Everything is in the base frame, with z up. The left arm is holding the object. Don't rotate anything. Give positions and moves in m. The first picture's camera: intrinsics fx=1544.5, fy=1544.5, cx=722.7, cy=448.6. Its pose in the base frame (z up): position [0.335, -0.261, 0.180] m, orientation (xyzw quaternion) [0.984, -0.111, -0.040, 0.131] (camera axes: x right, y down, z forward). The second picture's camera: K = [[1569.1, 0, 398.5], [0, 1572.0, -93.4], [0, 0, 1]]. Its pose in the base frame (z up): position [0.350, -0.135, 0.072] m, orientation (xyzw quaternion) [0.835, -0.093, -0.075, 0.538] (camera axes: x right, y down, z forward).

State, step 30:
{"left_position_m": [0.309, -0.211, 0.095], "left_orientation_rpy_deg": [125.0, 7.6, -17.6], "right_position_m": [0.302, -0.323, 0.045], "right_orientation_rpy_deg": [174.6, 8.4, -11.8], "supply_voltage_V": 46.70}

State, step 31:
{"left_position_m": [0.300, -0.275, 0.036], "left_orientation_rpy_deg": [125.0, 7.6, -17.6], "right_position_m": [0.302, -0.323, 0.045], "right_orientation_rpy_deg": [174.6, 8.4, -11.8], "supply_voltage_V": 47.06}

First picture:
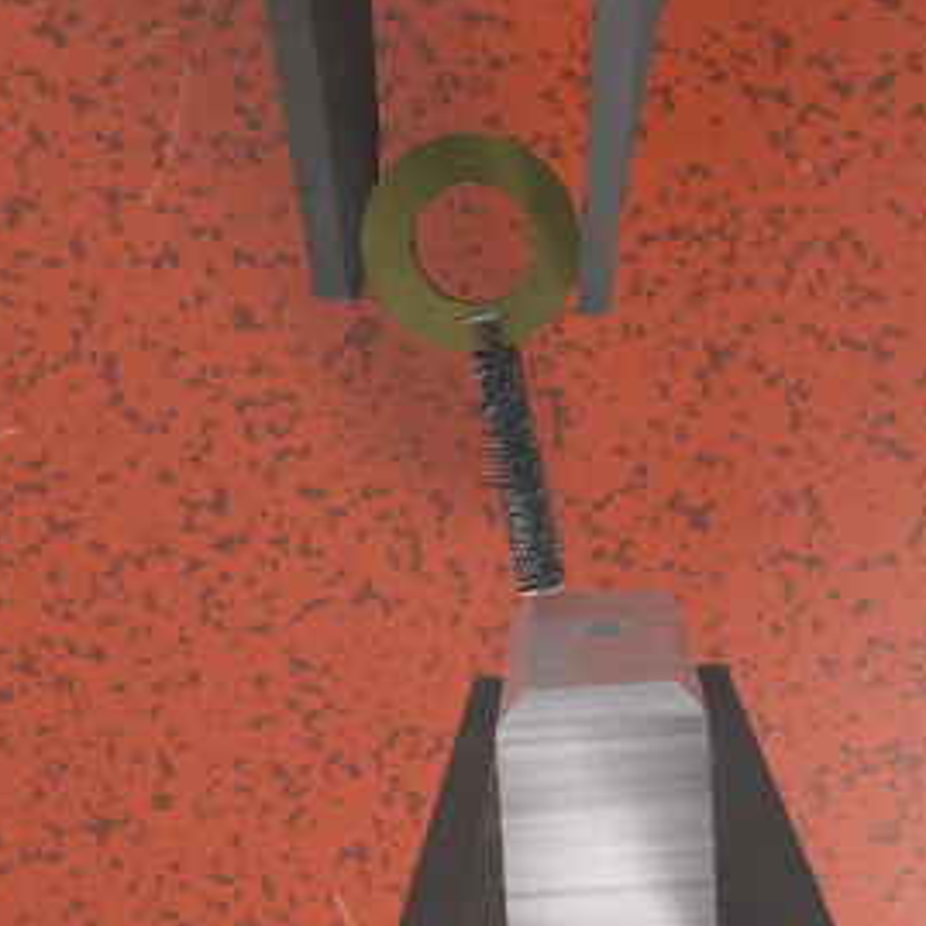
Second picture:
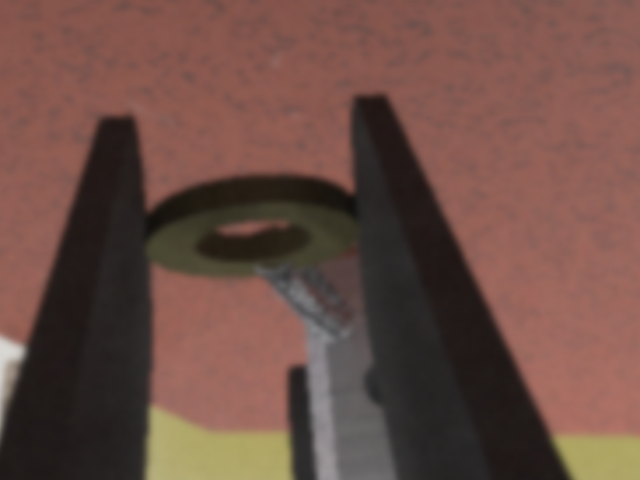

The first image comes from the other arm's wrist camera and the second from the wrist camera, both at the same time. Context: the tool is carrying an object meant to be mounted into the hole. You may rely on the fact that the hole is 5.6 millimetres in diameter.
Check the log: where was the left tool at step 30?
[0.309, -0.211, 0.095]
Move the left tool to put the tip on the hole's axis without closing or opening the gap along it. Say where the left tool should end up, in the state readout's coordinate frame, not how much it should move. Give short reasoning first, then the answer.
Now at [0.300, -0.275, 0.036]
Move by [0.006, 0.000, 0.006]
x: 0.300 + 0.006 = 0.306
y: -0.275 + 0.000 = -0.275
z: 0.036 + 0.006 = 0.042
=> [0.306, -0.275, 0.042]
